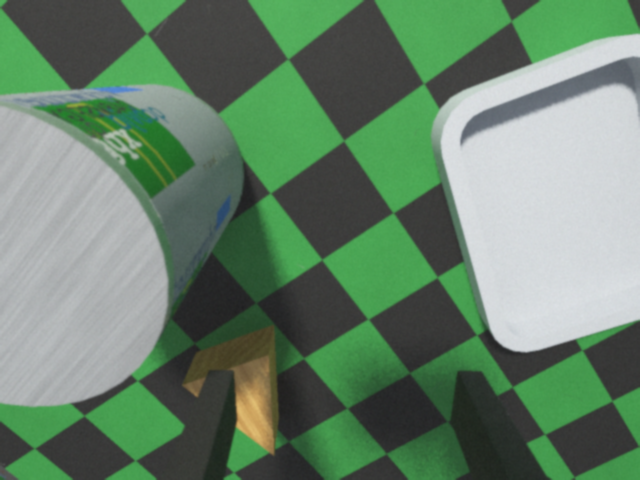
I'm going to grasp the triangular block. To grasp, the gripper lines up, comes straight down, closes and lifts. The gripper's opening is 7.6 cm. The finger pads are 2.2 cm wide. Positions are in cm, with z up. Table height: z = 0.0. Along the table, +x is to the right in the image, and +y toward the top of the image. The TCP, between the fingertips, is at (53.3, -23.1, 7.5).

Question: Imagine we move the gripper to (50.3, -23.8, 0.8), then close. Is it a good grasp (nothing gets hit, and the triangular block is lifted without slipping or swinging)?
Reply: No.

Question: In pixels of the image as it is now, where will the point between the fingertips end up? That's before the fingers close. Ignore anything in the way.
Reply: (277, 315)

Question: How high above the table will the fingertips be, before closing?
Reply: 0.8 cm

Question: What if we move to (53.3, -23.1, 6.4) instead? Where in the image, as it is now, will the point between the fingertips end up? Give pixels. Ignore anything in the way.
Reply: (343, 377)

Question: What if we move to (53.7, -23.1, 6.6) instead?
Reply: (354, 380)
